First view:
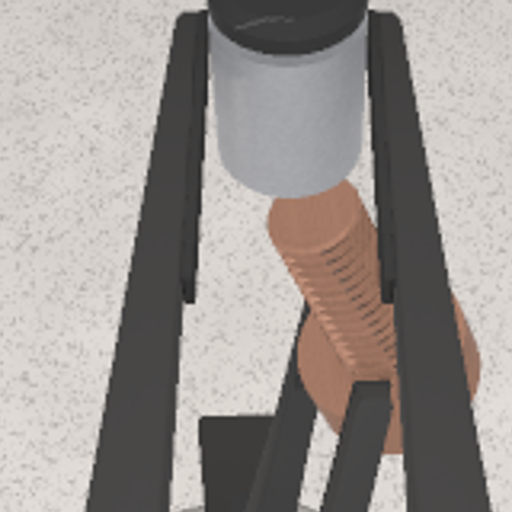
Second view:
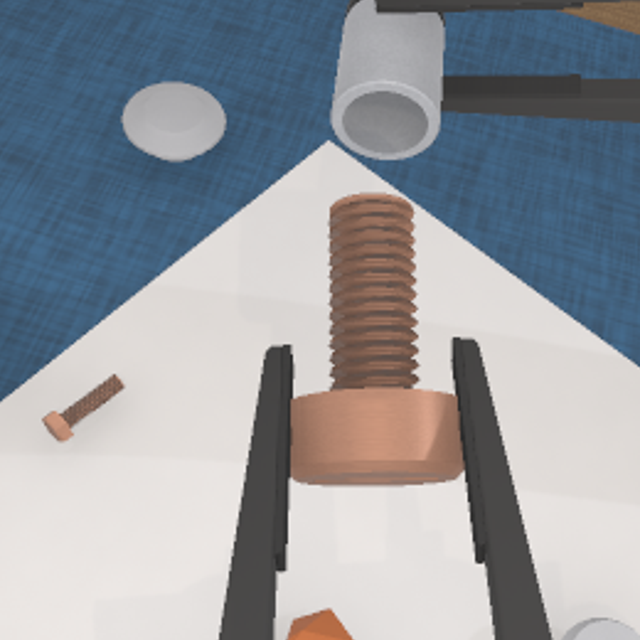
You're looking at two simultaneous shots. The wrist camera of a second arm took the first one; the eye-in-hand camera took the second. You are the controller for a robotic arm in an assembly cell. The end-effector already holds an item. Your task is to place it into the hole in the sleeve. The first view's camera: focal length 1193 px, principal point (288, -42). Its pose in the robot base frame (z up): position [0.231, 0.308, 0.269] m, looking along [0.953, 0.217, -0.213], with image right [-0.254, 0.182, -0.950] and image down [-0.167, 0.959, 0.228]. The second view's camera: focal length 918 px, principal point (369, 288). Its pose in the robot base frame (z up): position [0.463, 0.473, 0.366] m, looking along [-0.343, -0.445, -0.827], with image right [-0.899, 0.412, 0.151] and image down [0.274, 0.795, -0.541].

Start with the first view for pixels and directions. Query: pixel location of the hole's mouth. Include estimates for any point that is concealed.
(290, 141)
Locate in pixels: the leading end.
(311, 210)
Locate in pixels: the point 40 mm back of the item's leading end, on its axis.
(385, 351)
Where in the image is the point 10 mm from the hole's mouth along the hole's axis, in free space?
(290, 185)
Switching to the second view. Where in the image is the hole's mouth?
(385, 123)
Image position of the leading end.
(371, 208)
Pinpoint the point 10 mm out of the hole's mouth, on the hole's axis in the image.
(381, 161)
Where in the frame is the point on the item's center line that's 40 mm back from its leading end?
(375, 426)
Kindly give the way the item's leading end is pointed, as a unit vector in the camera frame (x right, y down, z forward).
[-0.02, -0.96, 0.29]
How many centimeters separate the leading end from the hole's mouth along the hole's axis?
1.84 cm
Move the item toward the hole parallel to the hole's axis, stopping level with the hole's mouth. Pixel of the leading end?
(378, 136)
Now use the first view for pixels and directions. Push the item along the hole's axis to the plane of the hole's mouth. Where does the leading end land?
(311, 132)
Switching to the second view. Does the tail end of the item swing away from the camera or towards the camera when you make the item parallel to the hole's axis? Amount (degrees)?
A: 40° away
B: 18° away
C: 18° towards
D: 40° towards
C
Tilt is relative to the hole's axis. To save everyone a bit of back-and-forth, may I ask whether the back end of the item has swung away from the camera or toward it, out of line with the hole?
Away
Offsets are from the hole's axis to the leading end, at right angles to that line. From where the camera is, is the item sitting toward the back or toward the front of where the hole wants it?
back
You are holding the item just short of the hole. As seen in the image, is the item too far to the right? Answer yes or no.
No
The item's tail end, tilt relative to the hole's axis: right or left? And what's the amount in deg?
Right, 6°
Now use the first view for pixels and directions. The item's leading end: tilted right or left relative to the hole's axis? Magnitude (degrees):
Left, 19°
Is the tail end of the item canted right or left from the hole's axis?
Right
